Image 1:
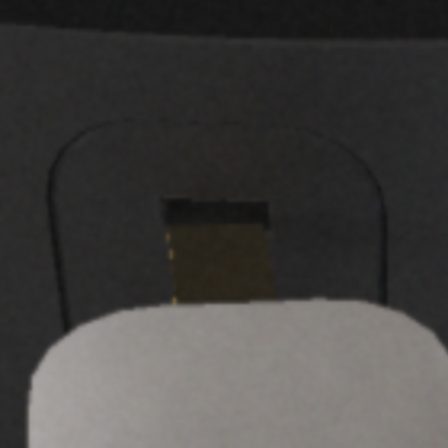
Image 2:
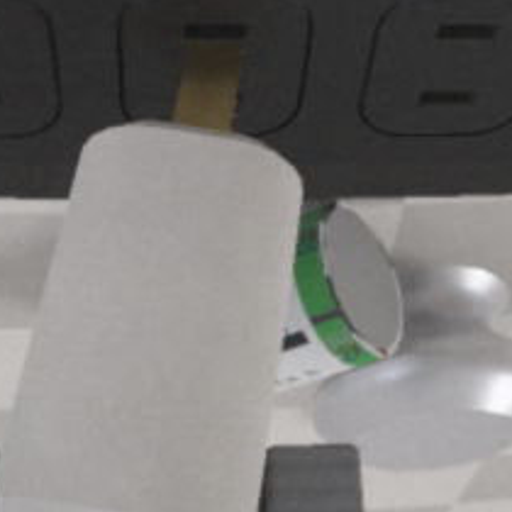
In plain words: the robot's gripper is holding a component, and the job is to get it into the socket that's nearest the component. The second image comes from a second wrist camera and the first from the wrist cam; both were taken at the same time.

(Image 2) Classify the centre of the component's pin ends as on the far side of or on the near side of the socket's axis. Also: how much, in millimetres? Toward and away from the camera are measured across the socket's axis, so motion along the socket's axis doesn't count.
0.0 mm

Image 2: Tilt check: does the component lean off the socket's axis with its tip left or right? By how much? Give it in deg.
right, 10°
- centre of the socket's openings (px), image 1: (219, 287)
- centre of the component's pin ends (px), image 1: (217, 300)
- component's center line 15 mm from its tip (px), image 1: (239, 440)
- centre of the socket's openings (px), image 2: (213, 68)
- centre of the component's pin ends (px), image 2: (213, 78)
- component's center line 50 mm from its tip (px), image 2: (134, 471)
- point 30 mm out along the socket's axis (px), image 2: (220, 285)
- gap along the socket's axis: 1.6 mm
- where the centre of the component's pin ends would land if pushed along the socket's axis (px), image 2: (213, 68)
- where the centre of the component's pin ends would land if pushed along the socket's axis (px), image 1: (219, 287)

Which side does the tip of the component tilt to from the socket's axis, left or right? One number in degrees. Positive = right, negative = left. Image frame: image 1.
-10
